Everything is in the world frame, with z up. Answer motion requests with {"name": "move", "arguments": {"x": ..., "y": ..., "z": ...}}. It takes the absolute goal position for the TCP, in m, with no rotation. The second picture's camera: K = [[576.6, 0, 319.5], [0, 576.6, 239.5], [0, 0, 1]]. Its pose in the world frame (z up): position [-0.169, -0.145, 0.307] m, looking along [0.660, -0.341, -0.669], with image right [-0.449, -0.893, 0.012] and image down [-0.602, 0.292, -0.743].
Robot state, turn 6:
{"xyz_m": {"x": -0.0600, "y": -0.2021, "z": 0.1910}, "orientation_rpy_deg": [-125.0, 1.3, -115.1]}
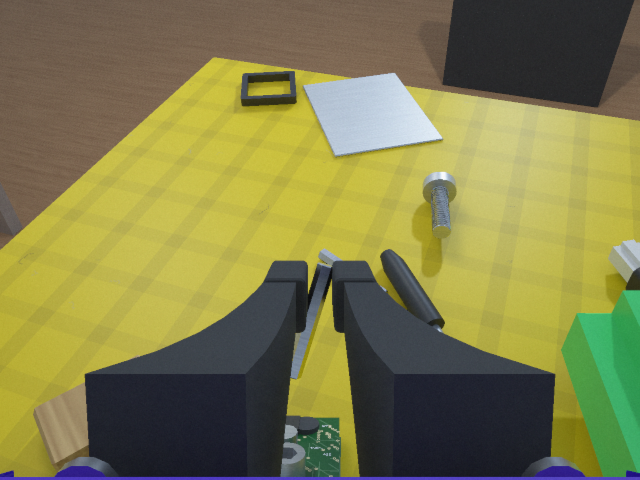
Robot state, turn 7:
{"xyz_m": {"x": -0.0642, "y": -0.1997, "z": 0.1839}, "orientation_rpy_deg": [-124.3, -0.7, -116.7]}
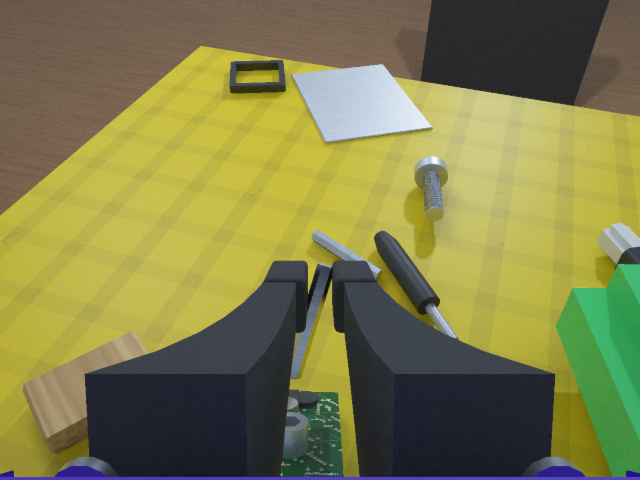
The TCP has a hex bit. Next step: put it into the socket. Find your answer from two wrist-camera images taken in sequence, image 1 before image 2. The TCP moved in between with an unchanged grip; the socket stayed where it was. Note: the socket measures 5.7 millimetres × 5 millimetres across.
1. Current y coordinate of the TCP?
-0.1997
